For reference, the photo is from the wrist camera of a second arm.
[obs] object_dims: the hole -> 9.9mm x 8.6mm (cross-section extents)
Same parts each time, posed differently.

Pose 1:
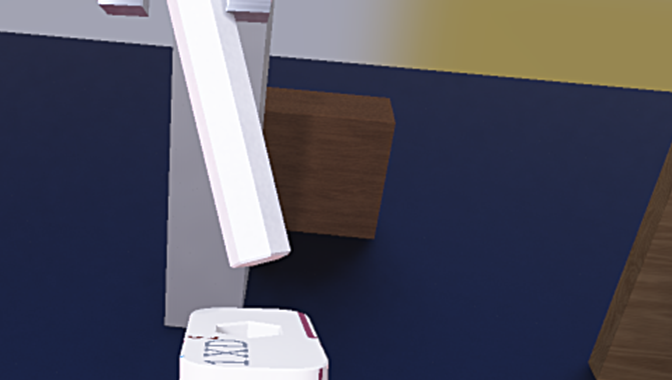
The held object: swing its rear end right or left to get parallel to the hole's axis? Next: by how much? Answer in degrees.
Right, 15°
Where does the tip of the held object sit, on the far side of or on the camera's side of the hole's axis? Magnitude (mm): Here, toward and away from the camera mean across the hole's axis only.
Camera's side, 0.8 mm
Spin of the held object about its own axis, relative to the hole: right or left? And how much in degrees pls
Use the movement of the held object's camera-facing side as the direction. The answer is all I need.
Right, 19°
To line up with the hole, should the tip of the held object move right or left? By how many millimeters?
Left, 1.3 mm
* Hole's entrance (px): [248, 329]

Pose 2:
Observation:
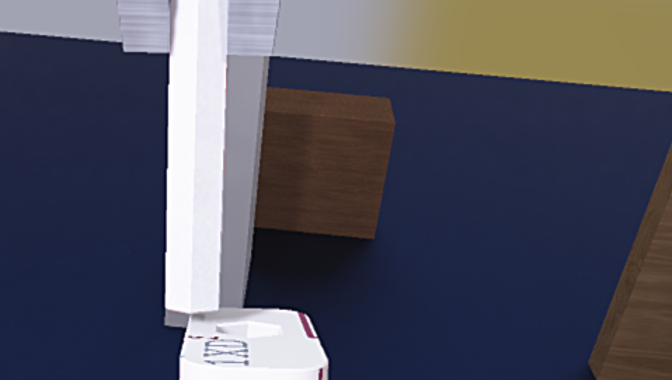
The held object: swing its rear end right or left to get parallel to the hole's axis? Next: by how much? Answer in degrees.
0°
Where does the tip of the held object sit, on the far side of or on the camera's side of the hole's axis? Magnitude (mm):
Far side, 3.7 mm
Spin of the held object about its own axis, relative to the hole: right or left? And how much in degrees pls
Left, 2°
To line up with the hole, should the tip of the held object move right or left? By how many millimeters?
Right, 8.0 mm
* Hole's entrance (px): [248, 329]

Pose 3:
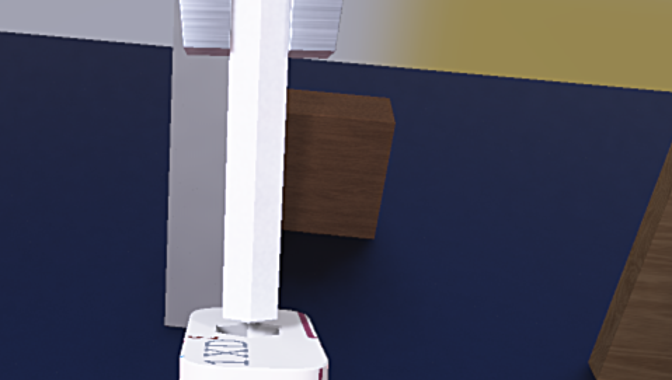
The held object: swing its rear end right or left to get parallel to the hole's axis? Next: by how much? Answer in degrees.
0°
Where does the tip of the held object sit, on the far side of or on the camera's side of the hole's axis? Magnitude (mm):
0.0 mm
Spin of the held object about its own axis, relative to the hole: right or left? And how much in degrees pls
0°
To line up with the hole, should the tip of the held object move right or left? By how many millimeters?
0.0 mm
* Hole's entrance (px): [248, 329]

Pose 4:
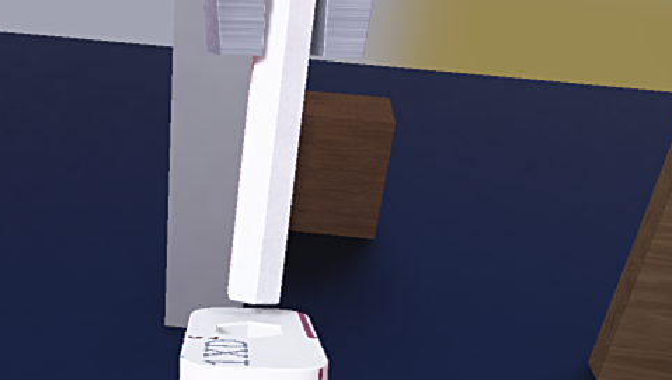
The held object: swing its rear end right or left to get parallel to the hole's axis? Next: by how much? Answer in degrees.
Left, 4°
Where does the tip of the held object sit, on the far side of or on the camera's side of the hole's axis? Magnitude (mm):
Far side, 9.0 mm
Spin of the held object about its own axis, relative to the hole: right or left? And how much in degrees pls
Right, 3°
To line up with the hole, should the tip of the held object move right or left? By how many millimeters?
Left, 0.4 mm
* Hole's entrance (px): [248, 329]

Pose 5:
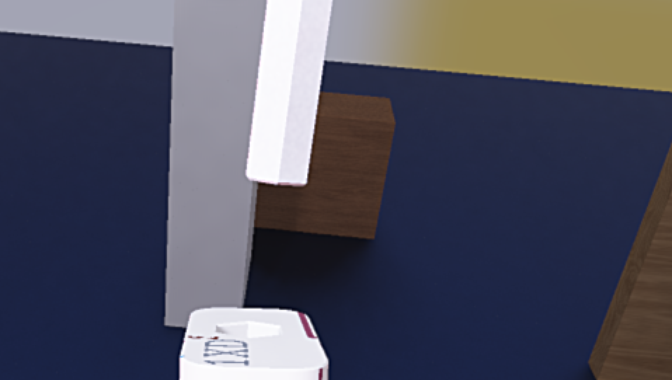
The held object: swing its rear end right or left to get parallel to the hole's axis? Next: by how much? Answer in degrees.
Left, 5°
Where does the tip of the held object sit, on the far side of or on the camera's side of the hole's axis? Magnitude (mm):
Camera's side, 6.1 mm
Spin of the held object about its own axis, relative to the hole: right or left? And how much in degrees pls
Right, 1°
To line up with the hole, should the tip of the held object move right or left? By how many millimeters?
Left, 2.8 mm
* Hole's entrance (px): [248, 329]

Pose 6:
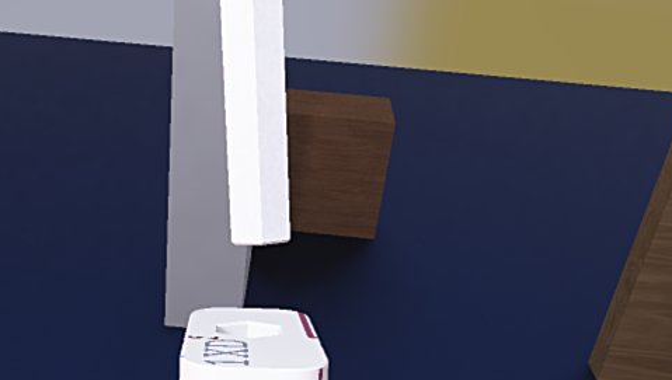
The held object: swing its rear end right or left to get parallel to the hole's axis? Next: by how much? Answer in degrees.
Right, 4°
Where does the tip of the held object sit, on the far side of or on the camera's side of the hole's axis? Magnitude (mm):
Camera's side, 4.4 mm
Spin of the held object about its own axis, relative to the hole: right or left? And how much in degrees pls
Right, 1°
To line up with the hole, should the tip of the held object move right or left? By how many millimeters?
Left, 1.1 mm
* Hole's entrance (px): [248, 329]

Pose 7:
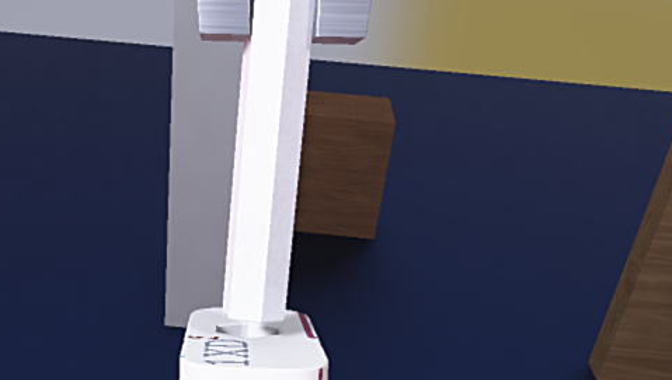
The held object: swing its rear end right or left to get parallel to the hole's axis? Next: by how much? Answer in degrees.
Left, 3°
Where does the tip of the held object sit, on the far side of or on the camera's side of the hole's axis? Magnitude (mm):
Camera's side, 5.5 mm
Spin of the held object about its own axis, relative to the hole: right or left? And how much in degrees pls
Right, 12°
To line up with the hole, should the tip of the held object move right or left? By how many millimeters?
Left, 0.5 mm
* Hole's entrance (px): [248, 329]

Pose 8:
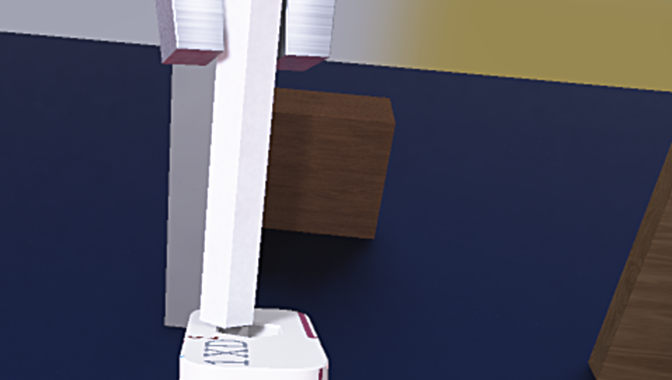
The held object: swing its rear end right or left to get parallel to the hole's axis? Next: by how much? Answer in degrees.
Left, 3°
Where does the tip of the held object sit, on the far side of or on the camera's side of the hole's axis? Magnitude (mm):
Far side, 2.7 mm
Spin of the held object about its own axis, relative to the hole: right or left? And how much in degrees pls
Left, 2°
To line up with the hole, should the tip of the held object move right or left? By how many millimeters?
Right, 3.2 mm
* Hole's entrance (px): [248, 329]
